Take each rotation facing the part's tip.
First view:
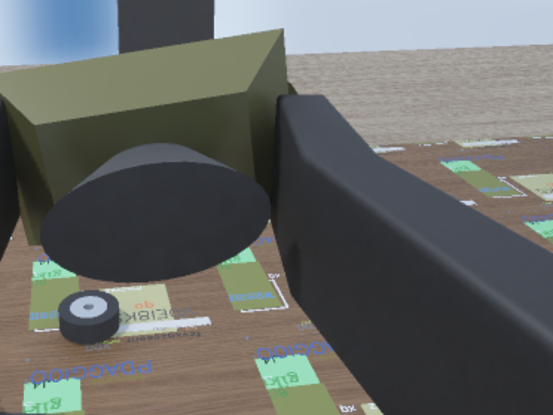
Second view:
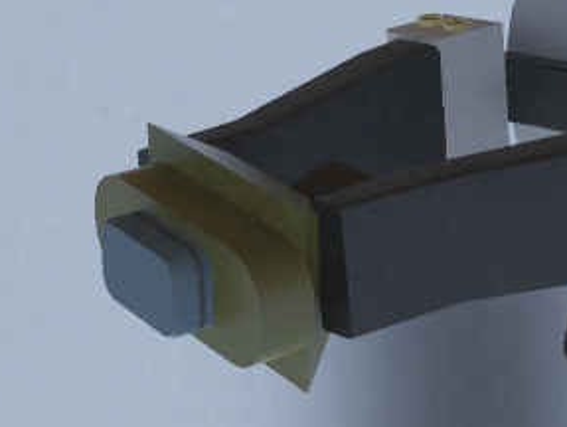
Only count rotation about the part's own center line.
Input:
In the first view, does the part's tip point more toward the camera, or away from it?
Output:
away
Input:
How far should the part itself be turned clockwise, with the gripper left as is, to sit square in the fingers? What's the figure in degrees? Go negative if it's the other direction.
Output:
-8
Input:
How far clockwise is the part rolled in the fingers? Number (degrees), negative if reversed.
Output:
8
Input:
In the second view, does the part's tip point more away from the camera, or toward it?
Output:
toward
